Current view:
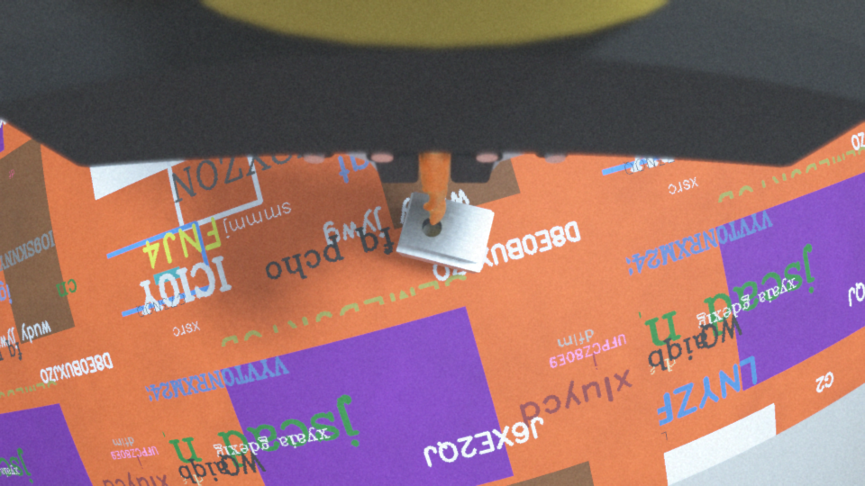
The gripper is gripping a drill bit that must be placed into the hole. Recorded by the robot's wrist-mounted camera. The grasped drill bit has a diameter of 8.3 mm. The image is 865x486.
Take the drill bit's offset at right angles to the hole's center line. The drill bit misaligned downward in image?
No
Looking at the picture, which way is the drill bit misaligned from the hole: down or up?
Up
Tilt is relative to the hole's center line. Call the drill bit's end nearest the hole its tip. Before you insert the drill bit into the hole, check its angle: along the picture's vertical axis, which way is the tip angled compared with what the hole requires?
Down
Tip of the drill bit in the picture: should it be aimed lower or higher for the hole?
higher
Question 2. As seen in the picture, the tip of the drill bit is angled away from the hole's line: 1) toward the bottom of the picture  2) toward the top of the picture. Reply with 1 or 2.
1
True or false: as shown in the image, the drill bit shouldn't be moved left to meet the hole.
False
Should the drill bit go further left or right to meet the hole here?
left
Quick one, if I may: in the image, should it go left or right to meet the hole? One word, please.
left
